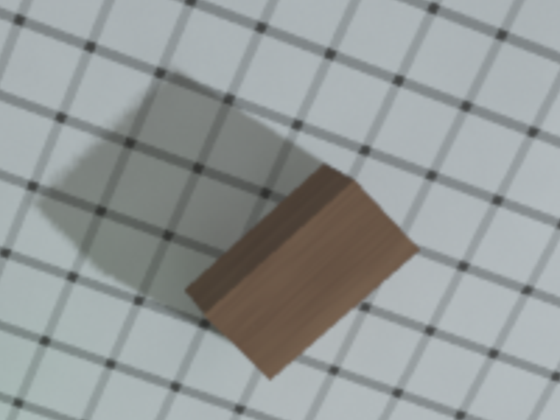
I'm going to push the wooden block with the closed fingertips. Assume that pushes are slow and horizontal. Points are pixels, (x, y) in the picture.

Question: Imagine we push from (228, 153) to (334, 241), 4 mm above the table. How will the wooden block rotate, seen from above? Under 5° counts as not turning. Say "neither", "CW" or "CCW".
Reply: CW
